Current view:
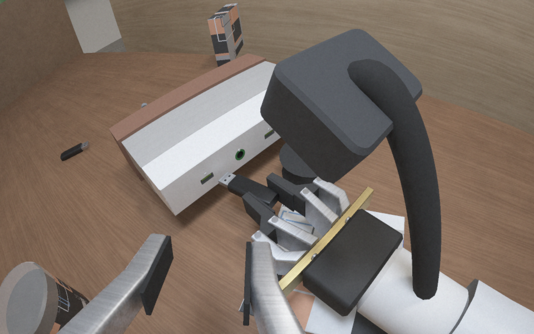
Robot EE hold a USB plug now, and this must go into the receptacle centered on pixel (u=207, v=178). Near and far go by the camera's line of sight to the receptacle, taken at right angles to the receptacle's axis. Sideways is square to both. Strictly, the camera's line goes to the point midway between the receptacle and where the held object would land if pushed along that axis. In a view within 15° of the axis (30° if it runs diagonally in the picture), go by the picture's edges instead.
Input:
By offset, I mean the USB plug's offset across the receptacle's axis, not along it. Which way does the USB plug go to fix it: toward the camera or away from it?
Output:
Toward the camera, 9.2 mm.
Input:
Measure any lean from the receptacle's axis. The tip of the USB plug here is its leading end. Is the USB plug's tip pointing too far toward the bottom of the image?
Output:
Yes
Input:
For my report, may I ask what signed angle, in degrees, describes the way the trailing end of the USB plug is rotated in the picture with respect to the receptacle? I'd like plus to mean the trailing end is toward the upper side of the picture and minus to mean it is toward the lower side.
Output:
+11°
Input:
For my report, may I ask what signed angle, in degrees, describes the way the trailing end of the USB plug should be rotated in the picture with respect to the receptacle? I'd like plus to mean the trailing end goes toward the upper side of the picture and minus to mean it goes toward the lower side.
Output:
-11°
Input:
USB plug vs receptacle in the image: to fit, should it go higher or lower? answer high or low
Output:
low
